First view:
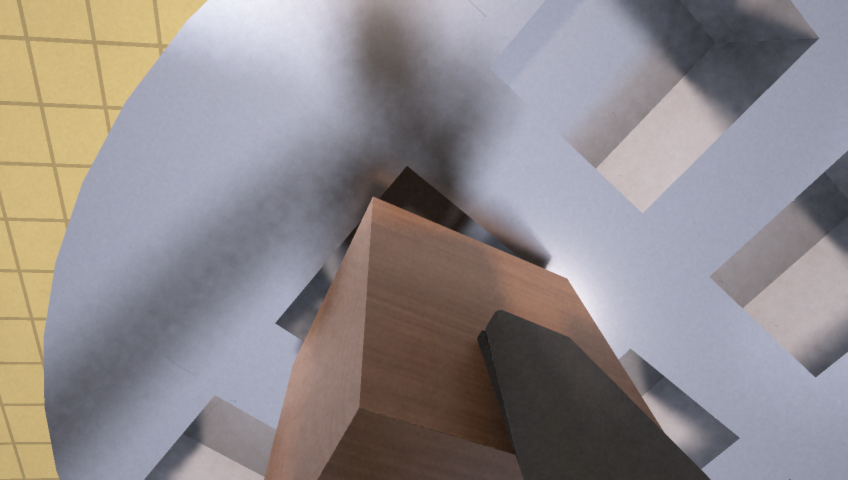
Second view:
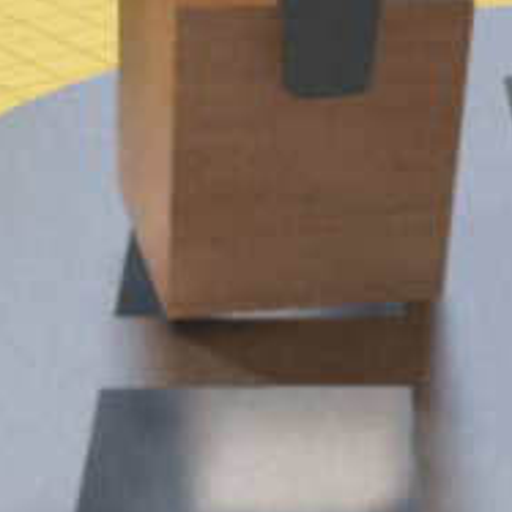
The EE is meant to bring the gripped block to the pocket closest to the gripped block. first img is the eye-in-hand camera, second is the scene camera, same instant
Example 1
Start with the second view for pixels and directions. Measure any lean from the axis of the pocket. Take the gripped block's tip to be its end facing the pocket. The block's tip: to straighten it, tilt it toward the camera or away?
Toward, by 5°.

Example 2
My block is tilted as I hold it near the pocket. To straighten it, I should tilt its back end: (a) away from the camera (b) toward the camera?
a

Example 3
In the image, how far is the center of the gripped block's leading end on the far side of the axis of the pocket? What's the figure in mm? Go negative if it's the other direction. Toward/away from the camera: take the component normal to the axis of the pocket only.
-1

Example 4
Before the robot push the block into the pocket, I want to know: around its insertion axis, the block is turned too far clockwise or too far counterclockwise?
Too far counterclockwise

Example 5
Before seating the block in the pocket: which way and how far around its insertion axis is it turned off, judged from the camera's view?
counterclockwise 15°

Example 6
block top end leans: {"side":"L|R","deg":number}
{"side":"R","deg":4}

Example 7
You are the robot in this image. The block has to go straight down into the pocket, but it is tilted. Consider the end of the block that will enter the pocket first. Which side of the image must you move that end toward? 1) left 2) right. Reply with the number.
2

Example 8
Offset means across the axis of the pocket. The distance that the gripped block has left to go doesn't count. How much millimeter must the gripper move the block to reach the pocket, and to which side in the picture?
2 mm to the left

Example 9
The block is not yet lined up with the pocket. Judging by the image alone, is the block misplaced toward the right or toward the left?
Toward the right
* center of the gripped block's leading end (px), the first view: (426, 322)
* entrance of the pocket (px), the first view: (420, 307)
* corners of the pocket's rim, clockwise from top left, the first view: (407, 165), (562, 292), (430, 422), (274, 323)
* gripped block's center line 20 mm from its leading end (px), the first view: (435, 397)
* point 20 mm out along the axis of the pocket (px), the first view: (428, 366)
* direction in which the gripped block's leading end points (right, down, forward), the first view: [-0.06, -0.45, 0.89]
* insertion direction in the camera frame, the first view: [-0.07, -0.35, 0.93]
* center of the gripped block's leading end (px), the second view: (274, 240)
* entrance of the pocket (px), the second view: (263, 258)
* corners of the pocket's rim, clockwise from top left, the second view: (135, 205), (396, 205), (405, 316), (113, 317)
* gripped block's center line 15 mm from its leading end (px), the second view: (279, 152)
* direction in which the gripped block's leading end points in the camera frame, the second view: [-0.11, 0.83, 0.55]
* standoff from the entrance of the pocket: 3 mm
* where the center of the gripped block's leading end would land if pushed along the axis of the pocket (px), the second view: (275, 259)
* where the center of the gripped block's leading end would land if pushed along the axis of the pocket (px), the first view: (424, 314)

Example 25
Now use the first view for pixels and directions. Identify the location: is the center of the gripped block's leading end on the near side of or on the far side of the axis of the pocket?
far side

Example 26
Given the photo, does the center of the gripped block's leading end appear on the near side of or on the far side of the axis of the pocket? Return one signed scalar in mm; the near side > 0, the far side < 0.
-2

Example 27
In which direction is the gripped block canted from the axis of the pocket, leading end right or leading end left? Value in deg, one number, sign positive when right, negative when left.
1

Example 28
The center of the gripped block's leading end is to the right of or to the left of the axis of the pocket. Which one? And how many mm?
right, 1 mm

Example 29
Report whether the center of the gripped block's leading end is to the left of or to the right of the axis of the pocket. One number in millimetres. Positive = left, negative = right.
-1
